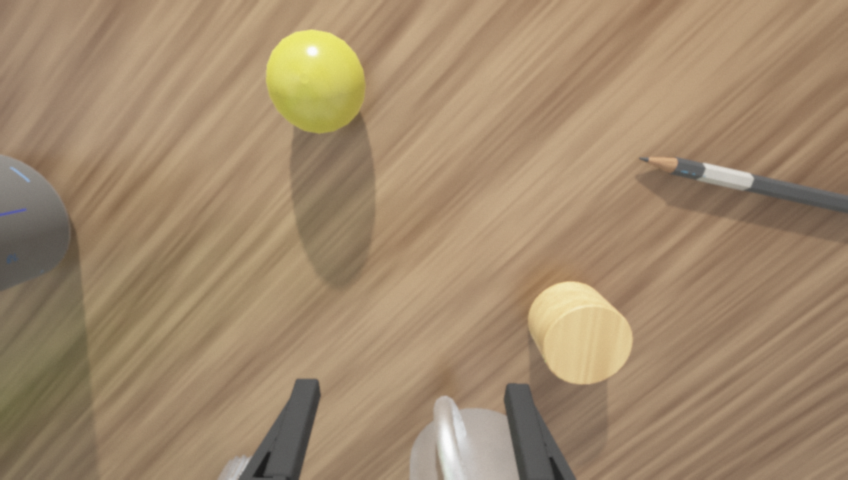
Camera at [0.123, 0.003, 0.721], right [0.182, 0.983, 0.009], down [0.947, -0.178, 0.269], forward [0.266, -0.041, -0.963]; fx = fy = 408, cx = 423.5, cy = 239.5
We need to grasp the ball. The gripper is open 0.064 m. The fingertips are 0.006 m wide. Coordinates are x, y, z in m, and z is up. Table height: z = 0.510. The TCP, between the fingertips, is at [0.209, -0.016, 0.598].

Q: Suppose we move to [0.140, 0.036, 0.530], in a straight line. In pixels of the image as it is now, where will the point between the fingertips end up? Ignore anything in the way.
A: [496, 150]

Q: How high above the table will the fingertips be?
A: 0.020 m

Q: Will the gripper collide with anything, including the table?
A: No

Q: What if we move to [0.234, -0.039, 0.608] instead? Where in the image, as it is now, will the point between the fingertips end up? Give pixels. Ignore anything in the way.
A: [359, 479]

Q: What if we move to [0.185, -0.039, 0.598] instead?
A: [331, 338]
